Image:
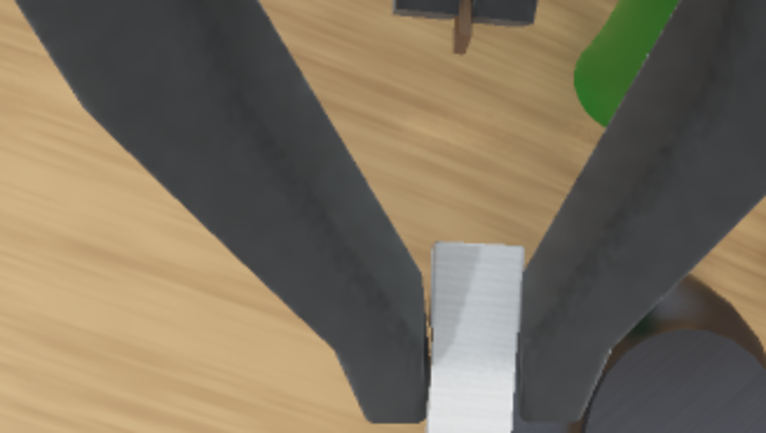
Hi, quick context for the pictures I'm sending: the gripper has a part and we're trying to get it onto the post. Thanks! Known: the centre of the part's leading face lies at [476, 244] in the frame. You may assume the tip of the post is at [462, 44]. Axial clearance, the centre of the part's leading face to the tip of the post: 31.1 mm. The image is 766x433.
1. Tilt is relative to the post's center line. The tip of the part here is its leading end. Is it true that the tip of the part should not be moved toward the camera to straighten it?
Yes

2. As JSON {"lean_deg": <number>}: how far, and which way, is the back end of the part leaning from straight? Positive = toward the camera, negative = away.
{"lean_deg": -16.8}

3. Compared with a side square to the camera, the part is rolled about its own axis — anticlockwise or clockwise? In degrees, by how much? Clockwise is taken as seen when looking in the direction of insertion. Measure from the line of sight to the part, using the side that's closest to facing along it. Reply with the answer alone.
3.6° clockwise

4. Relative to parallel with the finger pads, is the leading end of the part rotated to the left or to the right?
Right

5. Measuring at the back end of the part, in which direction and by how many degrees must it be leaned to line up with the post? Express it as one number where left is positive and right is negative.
-1.6°

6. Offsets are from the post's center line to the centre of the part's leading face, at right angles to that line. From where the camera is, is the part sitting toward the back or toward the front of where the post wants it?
back

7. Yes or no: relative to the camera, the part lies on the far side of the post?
Yes

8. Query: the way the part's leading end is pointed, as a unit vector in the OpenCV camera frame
[0.05, -0.99, -0.09]

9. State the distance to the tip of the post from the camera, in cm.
15.3 cm

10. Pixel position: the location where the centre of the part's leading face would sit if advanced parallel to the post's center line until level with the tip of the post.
[480, 48]
